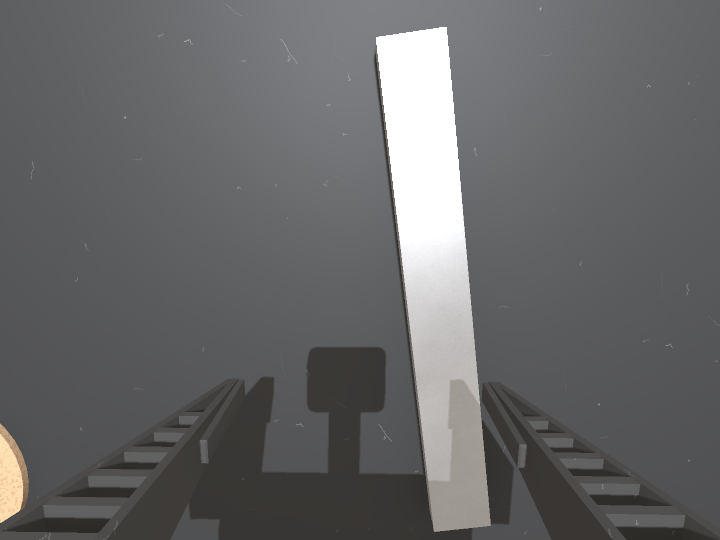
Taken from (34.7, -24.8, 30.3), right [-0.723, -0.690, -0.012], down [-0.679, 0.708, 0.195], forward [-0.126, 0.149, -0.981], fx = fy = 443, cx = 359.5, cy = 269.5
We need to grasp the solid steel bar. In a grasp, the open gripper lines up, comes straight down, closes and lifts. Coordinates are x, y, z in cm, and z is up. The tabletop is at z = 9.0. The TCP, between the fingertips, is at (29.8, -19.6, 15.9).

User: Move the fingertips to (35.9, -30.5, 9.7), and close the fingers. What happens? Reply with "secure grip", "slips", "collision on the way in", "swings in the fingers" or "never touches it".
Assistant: swings in the fingers

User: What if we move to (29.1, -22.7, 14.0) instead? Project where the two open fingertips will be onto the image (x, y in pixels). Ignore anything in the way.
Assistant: (323, 324) and (540, 326)

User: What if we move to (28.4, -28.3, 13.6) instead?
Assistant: (442, 230) and (663, 233)

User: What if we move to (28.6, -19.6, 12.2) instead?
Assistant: (288, 367) and (479, 369)

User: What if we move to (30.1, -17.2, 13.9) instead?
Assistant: (214, 400) and (420, 403)

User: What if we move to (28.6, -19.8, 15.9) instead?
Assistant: (274, 406) and (509, 409)

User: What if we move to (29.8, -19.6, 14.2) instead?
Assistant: (256, 368) and (470, 370)

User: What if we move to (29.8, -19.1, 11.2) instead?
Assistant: (265, 348) and (447, 350)

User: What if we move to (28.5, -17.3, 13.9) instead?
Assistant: (247, 423) and (451, 426)
